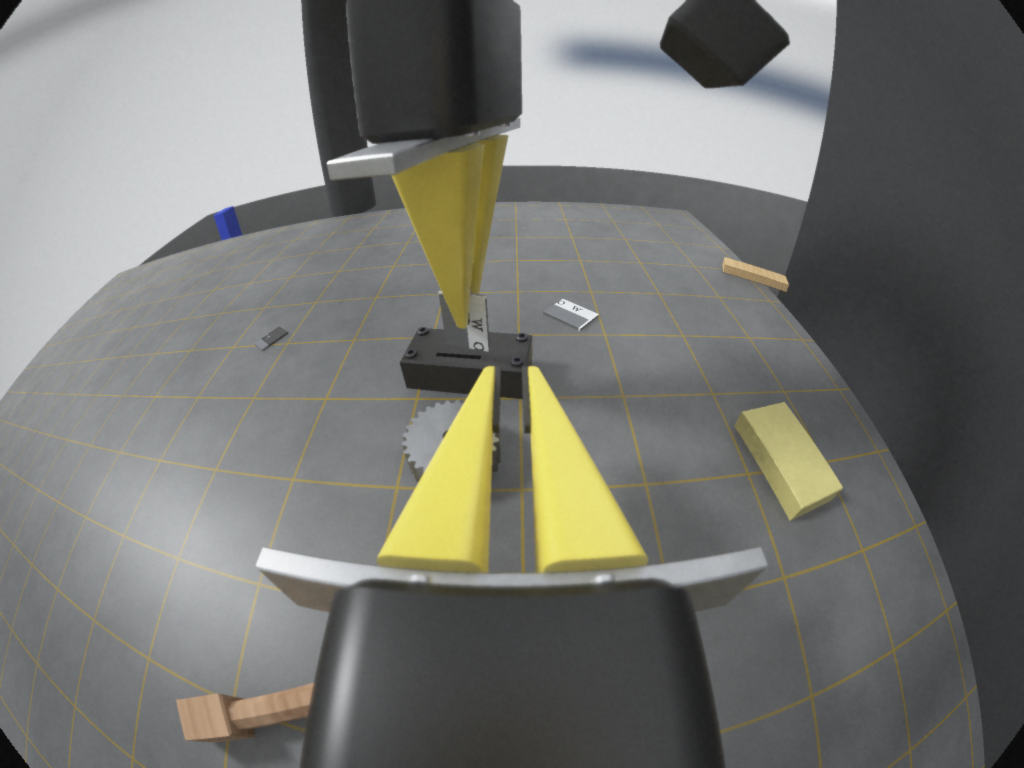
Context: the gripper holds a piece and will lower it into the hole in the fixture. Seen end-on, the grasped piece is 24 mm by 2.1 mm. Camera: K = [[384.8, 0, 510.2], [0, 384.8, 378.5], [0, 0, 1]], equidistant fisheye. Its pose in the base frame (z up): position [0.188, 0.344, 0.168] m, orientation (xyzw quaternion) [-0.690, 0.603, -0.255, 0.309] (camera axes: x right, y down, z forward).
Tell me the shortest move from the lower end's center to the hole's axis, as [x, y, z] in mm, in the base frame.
[1.5, 6.3, 0.0]

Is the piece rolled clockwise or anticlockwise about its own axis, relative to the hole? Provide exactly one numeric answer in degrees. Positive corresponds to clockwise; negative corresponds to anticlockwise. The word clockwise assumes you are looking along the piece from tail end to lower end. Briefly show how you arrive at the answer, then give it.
Across its lower end, its midline runs from [446, 343] to [489, 350]
Matched to the hole, that would run from [445, 345] to [490, 348]
So it's rolled about 9° clockwise
Final answer: 9

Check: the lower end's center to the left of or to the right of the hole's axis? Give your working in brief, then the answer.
Lower end at [467, 346], hole at [458, 355]
Gap along the axis ≈ 7.9 mm
Pushed straight in, it lands at [469, 358]
Its miss has a component of 10.3 px to the right
Scale that way ≈ 1.86 px/mm
Offset = 10.3 / 1.86 = 5.5 mm
Final answer: right

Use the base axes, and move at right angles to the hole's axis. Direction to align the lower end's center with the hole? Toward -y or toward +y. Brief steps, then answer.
Move to the right ≈ -5.5 mm, along [0.31, -0.95, 0.00]
Move further from the camera ≈ 3.4 mm, along [0.95, 0.31, 0.00]
y: -5.5 × -0.95 + 3.4 × 0.31 = 6.3 mm
Final answer: +y

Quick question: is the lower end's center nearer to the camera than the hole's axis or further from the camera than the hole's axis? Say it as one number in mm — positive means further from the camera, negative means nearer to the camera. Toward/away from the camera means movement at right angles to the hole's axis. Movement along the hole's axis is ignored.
-3.4

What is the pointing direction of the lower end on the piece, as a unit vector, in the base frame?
[-0.02, 0.00, -1.00]

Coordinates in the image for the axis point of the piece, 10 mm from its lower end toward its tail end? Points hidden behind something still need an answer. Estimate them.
[465, 331]

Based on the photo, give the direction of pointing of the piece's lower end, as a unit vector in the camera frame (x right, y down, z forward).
[0.02, 0.74, 0.67]

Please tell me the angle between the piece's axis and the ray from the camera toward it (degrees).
53

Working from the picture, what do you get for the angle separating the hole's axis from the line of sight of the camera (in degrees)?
51

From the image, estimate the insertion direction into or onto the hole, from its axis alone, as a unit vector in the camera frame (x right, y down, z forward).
[0.02, 0.73, 0.68]

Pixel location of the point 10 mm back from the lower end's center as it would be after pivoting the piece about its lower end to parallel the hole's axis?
[465, 331]
